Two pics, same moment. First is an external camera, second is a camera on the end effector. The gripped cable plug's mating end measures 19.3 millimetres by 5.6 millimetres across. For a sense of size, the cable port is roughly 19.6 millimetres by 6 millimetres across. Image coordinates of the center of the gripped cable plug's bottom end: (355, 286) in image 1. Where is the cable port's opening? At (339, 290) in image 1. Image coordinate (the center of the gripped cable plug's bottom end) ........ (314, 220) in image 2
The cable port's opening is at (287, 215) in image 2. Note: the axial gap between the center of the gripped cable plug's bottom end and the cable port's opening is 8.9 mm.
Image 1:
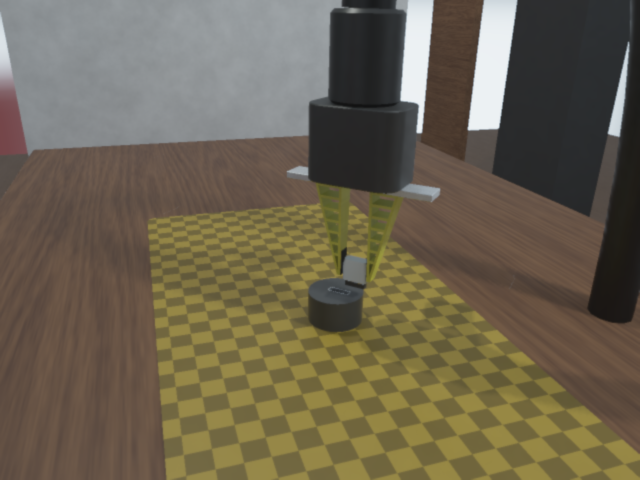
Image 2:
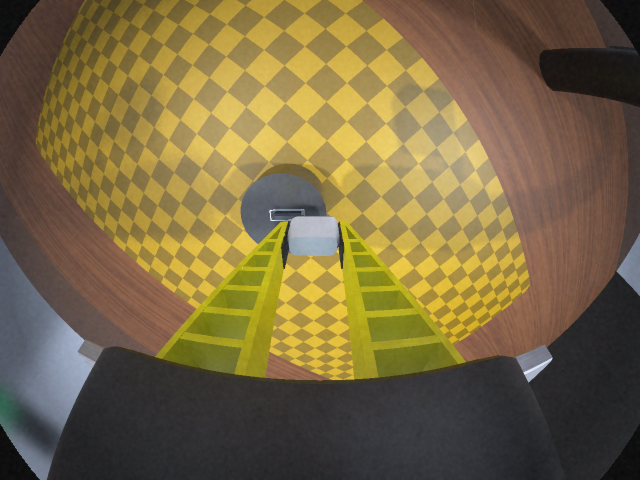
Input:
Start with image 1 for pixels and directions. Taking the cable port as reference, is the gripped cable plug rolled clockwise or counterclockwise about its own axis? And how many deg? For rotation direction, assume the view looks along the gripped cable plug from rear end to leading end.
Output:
0°

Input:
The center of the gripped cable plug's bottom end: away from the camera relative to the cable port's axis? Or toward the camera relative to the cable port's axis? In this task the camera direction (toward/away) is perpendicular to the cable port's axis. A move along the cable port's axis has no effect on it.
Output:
Toward
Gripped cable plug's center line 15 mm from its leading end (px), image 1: (356, 271)
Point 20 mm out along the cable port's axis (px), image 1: (339, 271)
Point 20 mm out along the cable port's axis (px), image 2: (282, 230)
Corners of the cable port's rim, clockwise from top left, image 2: (270, 210), (303, 210), (304, 219), (271, 219)
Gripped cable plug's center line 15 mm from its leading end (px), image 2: (313, 233)
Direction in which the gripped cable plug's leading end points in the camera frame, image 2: [0.00, -0.50, 0.87]
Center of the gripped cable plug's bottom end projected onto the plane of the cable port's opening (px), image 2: (314, 214)
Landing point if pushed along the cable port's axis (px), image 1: (355, 294)
